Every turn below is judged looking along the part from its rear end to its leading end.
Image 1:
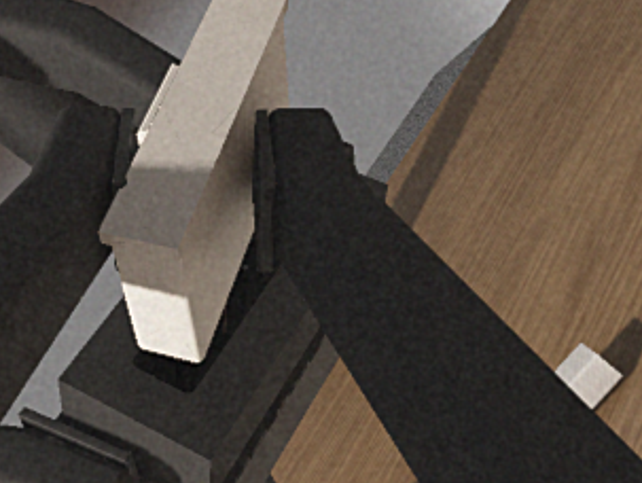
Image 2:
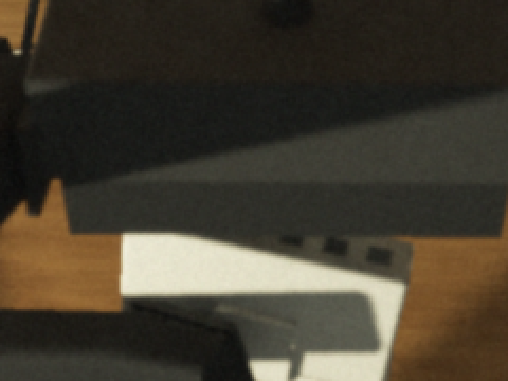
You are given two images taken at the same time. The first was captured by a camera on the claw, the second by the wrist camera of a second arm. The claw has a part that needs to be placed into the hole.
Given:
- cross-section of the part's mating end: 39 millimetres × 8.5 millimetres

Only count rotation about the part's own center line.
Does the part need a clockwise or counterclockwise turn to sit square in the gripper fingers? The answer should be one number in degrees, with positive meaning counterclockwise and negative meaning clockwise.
19.0
